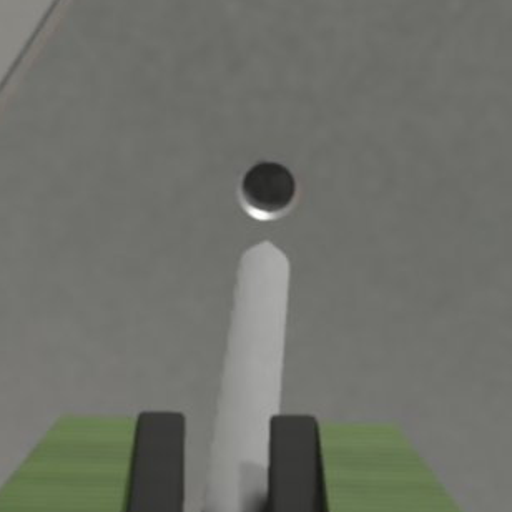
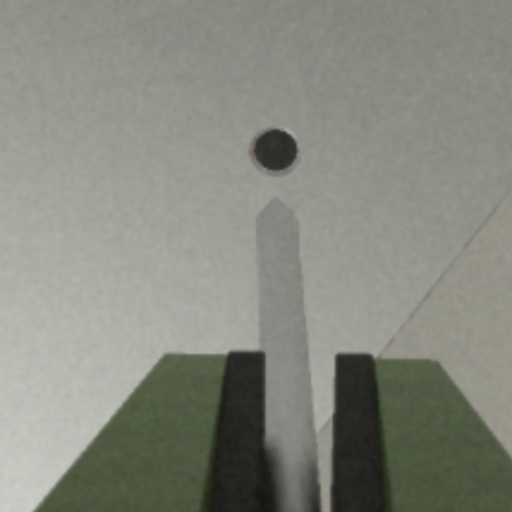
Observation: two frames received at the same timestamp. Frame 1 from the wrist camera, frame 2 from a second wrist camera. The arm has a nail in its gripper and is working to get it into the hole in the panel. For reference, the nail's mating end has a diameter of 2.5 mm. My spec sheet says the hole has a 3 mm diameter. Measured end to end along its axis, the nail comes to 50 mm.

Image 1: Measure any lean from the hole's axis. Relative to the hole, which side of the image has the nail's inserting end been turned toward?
Right

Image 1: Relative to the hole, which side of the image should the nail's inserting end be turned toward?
Left

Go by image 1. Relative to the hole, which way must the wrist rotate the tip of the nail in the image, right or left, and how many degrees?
Left, 2 degrees
